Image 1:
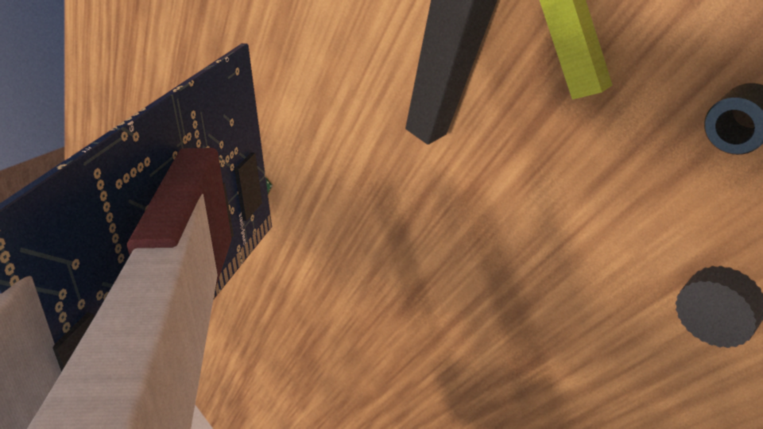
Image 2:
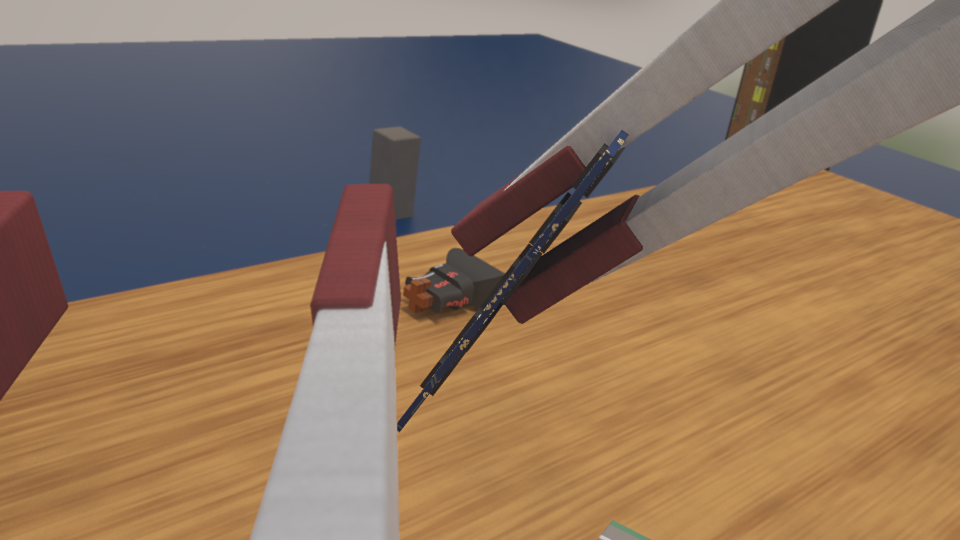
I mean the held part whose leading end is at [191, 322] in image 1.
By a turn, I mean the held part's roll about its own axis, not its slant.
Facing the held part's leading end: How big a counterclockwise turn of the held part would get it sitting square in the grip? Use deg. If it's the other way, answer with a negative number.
-17
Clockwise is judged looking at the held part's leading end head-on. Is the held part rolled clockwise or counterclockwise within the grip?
counterclockwise
